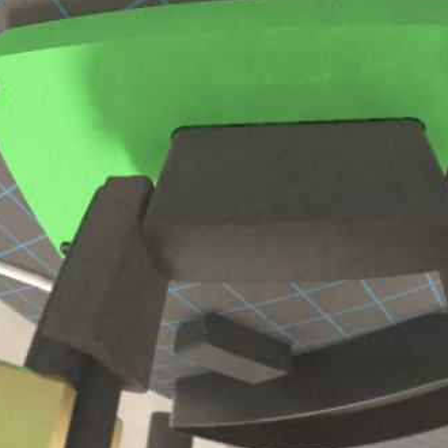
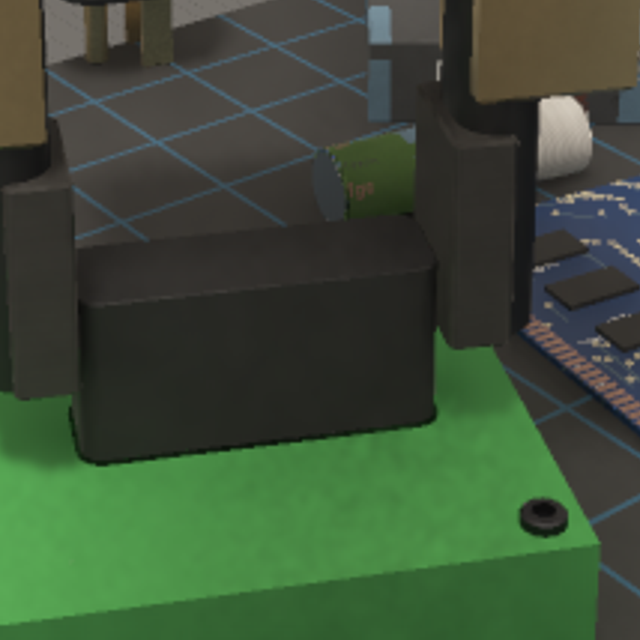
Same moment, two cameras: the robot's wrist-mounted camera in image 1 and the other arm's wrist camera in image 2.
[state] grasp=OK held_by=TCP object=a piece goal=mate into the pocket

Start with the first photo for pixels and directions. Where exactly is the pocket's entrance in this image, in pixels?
(299, 156)
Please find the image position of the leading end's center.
(299, 157)
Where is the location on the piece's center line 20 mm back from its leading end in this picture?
(302, 238)
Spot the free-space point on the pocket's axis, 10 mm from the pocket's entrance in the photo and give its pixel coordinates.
(300, 192)
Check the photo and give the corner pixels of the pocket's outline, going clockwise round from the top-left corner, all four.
(166, 126), (428, 116), (416, 181), (184, 190)
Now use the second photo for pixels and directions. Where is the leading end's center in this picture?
(253, 410)
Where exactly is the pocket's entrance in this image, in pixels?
(252, 411)
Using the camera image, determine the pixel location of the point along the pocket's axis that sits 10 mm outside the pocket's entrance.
(252, 347)
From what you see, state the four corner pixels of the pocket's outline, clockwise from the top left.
(65, 399), (413, 358), (445, 424), (78, 469)
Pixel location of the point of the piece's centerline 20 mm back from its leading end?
(251, 281)
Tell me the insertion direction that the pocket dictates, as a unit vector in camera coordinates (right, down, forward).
[0.01, 0.93, 0.36]
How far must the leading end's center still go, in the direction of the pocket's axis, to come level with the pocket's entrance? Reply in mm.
0 mm
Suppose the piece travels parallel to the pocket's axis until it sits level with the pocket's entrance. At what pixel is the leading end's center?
(253, 411)
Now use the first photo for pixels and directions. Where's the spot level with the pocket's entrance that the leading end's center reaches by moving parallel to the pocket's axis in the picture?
(299, 156)
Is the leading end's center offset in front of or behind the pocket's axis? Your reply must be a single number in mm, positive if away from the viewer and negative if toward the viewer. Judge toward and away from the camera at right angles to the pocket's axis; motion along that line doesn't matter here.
0
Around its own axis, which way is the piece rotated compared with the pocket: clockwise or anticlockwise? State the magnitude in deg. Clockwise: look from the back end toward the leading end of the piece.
0°
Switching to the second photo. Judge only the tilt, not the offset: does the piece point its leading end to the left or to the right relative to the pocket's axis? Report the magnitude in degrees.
0°
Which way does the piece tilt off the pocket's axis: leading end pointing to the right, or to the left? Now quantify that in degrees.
0°
